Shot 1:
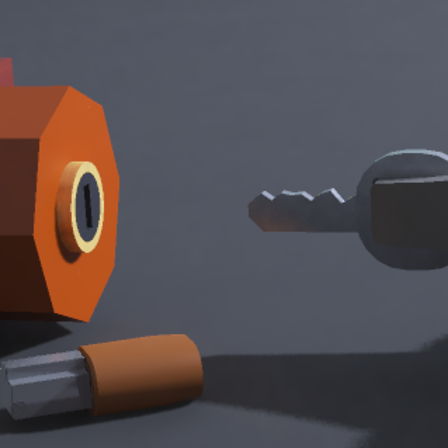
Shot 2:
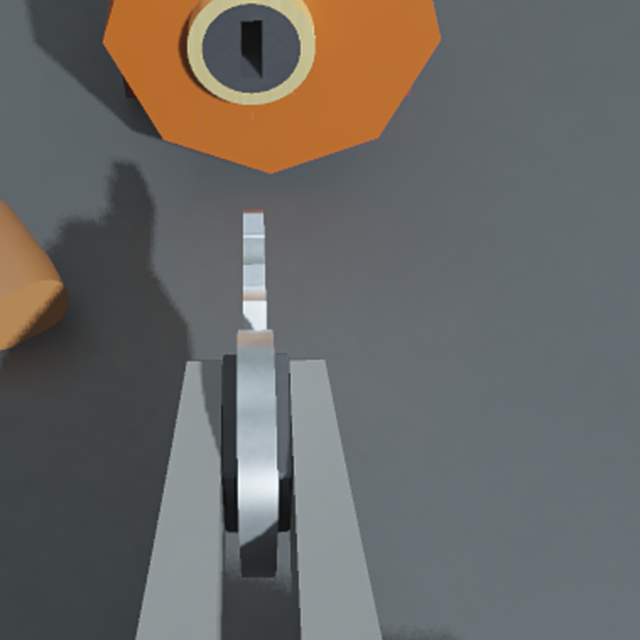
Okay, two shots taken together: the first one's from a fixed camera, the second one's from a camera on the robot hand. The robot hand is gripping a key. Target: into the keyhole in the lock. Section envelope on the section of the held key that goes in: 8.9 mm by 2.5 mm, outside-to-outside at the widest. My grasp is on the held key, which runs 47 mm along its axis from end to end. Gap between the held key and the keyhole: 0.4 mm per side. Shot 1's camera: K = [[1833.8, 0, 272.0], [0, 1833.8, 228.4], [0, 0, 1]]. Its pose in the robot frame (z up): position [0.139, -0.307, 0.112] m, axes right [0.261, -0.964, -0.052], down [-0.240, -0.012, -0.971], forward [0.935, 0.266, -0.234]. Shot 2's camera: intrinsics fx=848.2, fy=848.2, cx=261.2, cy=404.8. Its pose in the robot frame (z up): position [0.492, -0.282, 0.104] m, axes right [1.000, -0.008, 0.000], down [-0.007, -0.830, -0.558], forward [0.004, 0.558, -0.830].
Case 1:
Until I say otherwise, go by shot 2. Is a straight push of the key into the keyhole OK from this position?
Yes. It's lined up and straight, so push it straight in.
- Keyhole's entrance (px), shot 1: (87, 207)
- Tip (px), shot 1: (250, 209)
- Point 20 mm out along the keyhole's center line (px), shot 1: (178, 207)
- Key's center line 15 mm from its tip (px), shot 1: (320, 209)
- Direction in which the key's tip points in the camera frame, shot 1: [-0.97, -0.01, 0.26]
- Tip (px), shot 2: (253, 218)
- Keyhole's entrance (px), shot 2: (251, 50)
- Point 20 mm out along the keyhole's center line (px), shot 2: (252, 137)
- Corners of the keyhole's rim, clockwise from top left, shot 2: (239, 20), (262, 20), (262, 78), (241, 78)
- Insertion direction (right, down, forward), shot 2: [-0.01, -0.83, 0.56]
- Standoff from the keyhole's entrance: 35.5 mm
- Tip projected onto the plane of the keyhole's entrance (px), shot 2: (251, 51)
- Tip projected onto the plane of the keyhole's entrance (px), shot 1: (87, 207)
